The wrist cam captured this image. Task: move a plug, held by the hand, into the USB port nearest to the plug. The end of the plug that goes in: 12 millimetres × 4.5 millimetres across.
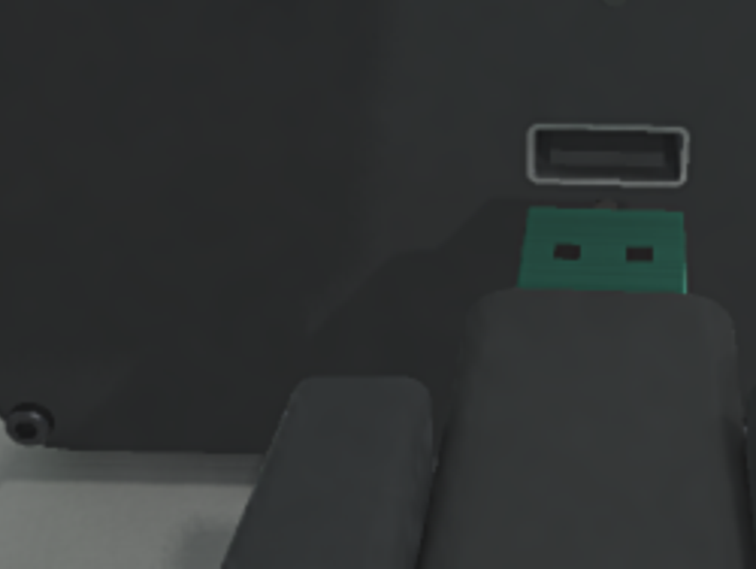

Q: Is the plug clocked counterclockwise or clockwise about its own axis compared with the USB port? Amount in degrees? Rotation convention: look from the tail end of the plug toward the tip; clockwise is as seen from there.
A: Counterclockwise, 1°
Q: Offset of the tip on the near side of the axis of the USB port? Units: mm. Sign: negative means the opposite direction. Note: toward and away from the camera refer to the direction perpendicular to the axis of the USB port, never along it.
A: -1
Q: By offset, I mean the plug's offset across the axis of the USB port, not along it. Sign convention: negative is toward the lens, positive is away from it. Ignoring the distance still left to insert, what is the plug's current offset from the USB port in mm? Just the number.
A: 1
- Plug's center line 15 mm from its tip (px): (598, 368)
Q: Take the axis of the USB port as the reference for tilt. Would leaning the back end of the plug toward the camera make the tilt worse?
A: Yes
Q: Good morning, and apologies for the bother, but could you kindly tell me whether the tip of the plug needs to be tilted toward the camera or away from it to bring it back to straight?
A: Toward
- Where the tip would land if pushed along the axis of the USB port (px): (604, 166)
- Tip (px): (605, 232)
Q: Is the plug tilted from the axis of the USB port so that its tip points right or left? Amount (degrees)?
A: Right, 2°
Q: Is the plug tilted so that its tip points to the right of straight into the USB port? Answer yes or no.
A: yes
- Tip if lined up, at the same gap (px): (608, 220)
